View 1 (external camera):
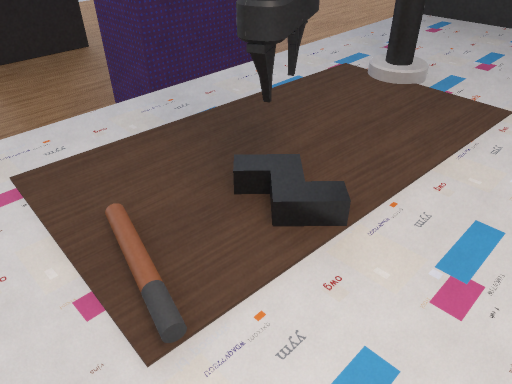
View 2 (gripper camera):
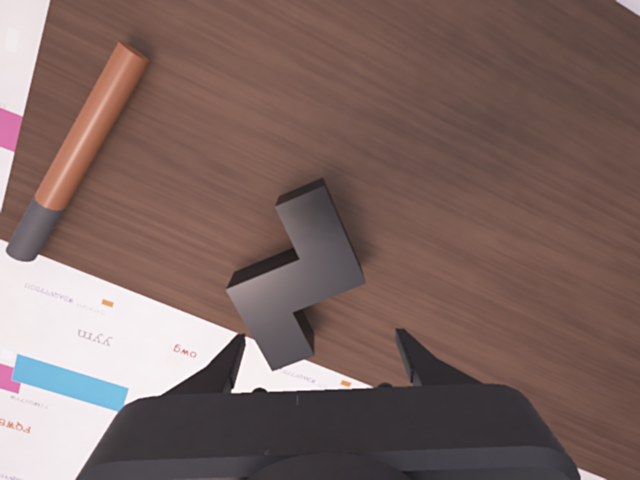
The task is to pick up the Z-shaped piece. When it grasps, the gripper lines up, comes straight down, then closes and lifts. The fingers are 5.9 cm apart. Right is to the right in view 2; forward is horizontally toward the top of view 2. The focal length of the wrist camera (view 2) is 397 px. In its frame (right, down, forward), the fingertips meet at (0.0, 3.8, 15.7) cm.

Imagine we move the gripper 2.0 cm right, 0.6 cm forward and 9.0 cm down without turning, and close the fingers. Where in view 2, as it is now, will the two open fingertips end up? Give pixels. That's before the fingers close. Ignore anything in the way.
(302, 246) and (399, 242)

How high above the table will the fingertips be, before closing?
1.0 cm

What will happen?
A finger hits the Z-shaped piece on the way in.
